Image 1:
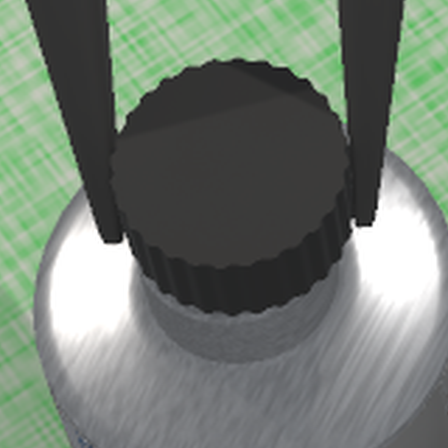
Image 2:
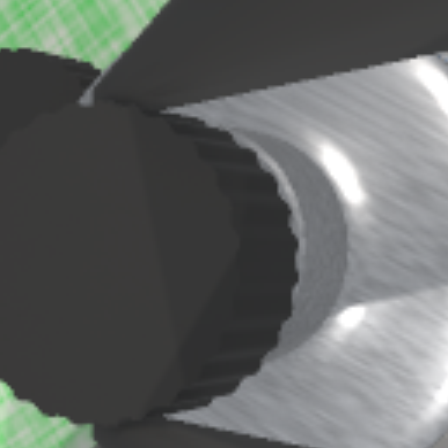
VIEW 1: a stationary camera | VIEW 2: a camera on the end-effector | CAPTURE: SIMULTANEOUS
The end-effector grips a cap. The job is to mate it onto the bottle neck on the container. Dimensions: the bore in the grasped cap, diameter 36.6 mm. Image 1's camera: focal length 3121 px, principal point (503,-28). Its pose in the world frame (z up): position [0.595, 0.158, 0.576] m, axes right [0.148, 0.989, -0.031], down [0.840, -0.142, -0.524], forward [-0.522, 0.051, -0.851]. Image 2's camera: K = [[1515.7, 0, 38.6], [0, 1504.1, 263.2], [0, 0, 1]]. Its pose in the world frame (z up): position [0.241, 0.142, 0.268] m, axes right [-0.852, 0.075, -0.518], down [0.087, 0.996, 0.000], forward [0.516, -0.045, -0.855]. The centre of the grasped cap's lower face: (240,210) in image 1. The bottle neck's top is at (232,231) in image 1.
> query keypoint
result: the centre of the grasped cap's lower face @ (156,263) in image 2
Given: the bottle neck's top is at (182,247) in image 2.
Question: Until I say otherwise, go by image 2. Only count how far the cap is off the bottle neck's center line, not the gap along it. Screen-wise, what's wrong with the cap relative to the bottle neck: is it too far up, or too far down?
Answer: It's too far down on the screen.
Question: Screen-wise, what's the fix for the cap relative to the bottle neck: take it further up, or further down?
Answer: Take it further up on the screen.
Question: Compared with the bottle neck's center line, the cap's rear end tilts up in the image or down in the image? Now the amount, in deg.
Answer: 0°
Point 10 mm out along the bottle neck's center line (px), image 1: (226,205)
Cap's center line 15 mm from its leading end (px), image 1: (231,171)
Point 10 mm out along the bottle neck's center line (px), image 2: (150,246)
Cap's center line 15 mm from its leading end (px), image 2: (103,263)
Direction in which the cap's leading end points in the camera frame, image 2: [0.52, 0.00, 0.86]
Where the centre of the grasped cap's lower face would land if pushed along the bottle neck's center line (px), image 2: (181,263)
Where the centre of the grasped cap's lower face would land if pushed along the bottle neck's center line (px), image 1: (244,230)
